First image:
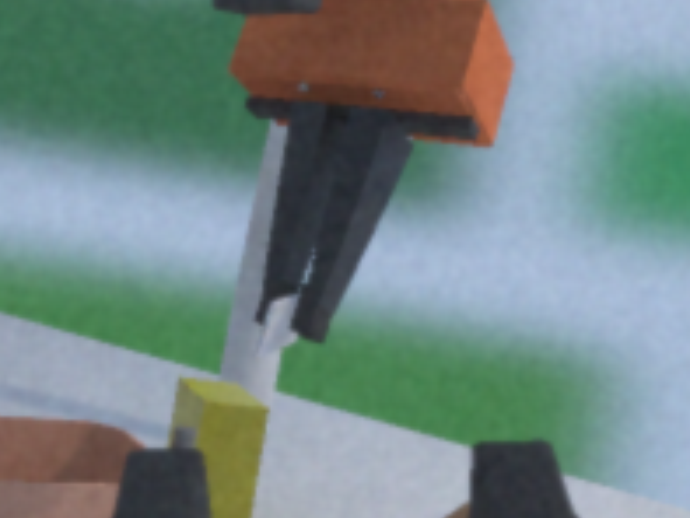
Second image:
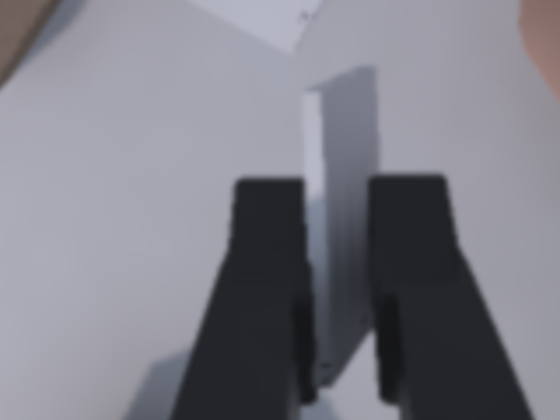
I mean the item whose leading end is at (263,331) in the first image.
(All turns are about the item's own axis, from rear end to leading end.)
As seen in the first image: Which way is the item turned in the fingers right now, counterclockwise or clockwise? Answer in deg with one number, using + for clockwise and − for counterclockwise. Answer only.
17
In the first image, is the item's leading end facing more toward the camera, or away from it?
Toward
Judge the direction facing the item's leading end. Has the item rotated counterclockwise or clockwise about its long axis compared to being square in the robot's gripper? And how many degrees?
17° clockwise
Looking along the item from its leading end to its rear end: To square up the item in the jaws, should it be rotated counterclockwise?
Yes
